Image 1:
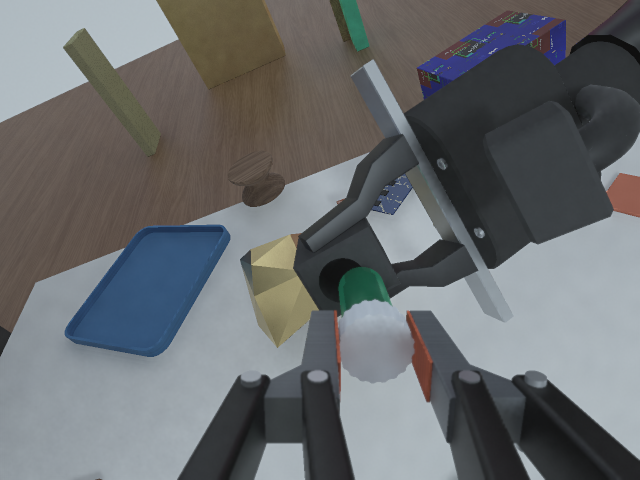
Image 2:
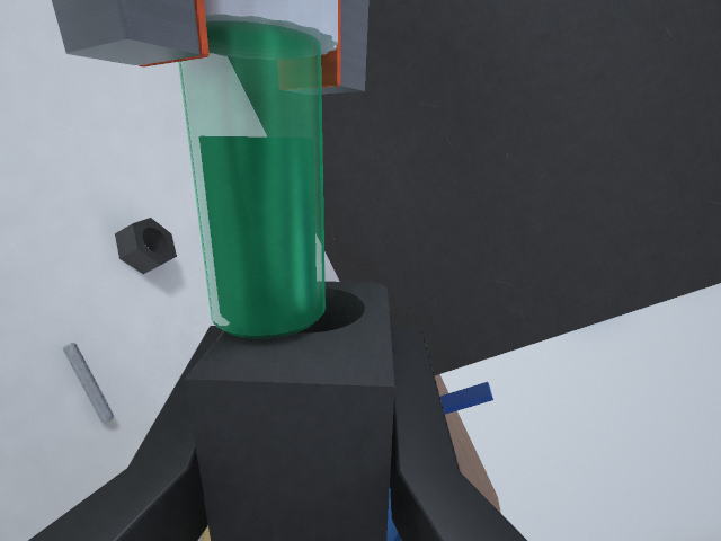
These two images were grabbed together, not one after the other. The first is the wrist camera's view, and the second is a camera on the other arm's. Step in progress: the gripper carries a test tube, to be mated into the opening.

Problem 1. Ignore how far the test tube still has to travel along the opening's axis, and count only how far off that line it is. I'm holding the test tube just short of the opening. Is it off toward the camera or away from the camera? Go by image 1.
It's off away from the camera.
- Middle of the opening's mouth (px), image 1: [342, 280]
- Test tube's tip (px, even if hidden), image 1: [361, 287]
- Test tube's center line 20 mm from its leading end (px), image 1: [366, 308]
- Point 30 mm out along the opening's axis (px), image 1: [346, 312]
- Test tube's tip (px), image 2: [270, 314]
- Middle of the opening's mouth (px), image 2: [311, 307]
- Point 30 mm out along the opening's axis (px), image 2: [305, 126]
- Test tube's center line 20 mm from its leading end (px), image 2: [261, 191]
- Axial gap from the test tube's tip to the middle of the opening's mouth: 0.001 m
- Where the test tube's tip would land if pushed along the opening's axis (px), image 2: [270, 319]
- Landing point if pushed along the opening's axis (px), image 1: [360, 286]
